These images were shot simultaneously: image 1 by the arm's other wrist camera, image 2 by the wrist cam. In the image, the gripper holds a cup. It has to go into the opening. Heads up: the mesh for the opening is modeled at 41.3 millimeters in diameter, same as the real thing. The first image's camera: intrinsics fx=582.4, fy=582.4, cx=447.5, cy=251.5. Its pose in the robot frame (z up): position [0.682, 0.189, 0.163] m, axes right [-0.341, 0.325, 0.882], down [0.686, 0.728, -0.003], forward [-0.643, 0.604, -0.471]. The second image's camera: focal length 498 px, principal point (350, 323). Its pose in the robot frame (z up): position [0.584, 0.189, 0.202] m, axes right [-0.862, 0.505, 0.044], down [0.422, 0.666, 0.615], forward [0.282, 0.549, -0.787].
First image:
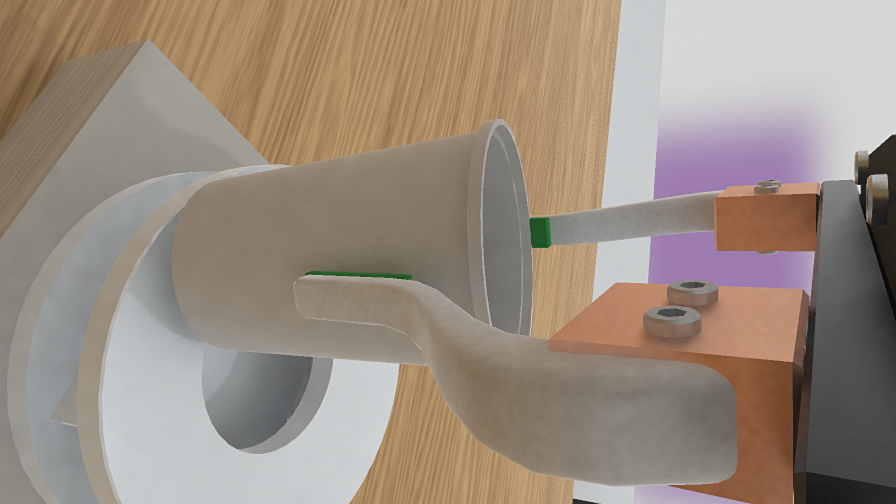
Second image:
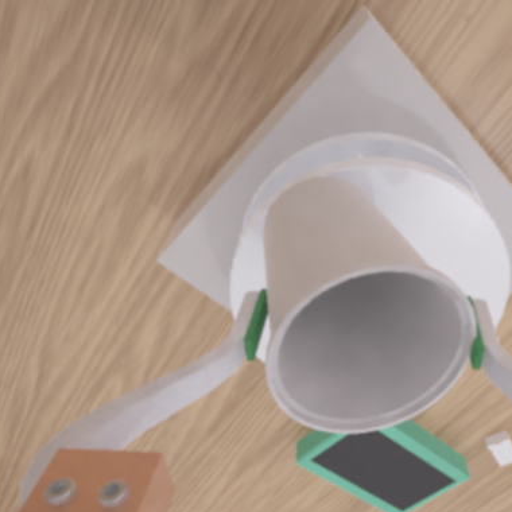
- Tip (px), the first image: (234, 264)
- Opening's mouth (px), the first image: (276, 361)
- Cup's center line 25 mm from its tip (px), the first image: (344, 258)
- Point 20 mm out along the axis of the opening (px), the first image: (345, 369)
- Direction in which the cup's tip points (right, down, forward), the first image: [-0.95, 0.05, 0.29]
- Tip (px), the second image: (321, 233)
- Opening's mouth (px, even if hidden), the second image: (353, 296)
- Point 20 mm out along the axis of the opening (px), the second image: (356, 334)
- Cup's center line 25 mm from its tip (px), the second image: (340, 277)
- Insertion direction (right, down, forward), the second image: [-0.04, -0.62, 0.79]
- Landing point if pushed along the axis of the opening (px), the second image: (321, 228)
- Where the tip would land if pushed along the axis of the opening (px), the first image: (222, 264)
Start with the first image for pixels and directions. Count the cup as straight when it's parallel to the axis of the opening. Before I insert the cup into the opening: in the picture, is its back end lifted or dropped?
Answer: Lifted
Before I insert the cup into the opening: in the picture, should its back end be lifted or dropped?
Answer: Dropped
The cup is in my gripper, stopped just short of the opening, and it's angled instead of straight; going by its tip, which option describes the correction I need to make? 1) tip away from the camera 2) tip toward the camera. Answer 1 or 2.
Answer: 1
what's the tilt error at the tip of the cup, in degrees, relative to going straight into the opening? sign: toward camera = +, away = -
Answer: +10.5°
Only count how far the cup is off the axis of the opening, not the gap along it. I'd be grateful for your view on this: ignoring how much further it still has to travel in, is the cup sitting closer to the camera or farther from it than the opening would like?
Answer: closer
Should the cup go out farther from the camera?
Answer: Yes
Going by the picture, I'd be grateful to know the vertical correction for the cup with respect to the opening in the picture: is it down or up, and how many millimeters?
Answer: Down, 20.3 mm
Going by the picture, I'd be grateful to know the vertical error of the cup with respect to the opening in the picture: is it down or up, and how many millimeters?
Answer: Up, 20.3 mm
